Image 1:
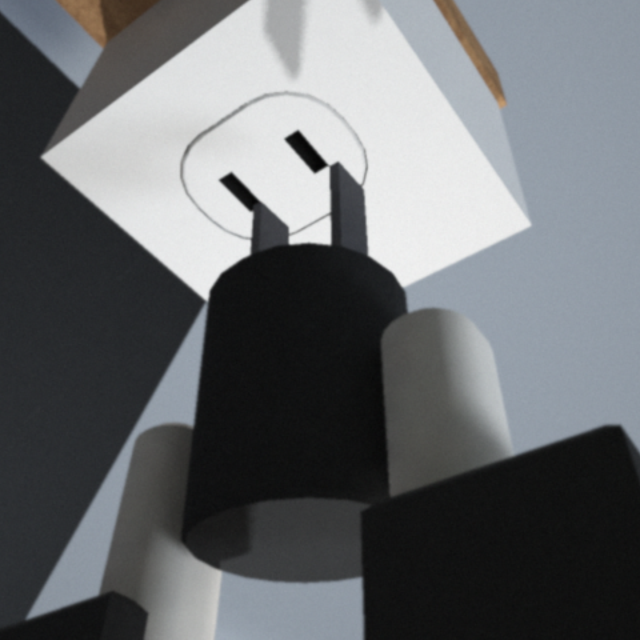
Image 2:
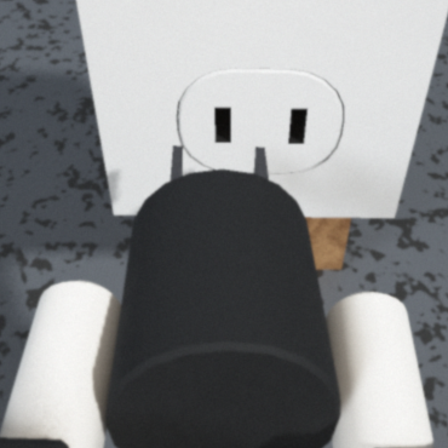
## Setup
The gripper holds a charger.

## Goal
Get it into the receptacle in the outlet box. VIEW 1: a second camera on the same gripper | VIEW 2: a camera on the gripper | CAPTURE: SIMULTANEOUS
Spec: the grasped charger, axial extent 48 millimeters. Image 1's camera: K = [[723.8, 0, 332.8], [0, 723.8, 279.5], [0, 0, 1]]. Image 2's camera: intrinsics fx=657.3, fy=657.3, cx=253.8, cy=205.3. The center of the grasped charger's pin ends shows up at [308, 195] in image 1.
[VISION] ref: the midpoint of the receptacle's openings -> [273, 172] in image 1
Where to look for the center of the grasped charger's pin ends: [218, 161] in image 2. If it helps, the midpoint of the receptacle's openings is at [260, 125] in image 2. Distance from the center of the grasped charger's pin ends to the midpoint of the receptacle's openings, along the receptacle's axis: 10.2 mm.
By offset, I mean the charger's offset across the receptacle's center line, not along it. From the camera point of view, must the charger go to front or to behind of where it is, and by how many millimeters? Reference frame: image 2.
To behind, 1 mm

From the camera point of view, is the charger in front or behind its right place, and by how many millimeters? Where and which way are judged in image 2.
In front, 1 mm

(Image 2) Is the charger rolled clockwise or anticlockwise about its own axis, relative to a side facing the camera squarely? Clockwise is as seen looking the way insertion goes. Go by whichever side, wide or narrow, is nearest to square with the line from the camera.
clockwise

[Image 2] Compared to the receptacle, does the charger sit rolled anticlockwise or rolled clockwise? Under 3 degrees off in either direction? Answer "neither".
neither

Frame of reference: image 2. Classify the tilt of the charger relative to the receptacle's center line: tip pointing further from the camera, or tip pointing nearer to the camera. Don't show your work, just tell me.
further

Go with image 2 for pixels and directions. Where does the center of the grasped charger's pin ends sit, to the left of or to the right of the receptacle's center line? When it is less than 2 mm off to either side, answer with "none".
left

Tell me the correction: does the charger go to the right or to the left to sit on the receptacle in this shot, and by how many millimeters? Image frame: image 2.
To the right, 7 millimeters
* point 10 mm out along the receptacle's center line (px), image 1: [266, 213]
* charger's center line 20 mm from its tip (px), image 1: [307, 313]
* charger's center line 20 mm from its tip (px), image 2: [220, 244]
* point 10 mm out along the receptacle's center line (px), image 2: [261, 165]
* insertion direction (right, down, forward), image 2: [-0.01, -0.71, 0.71]
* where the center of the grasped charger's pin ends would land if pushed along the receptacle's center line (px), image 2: [220, 121]
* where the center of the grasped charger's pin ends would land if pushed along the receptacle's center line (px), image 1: [312, 154]

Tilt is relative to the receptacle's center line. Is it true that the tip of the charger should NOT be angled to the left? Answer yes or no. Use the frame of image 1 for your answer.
yes

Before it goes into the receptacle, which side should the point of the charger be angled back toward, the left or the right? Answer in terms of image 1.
It should be angled back toward the right.
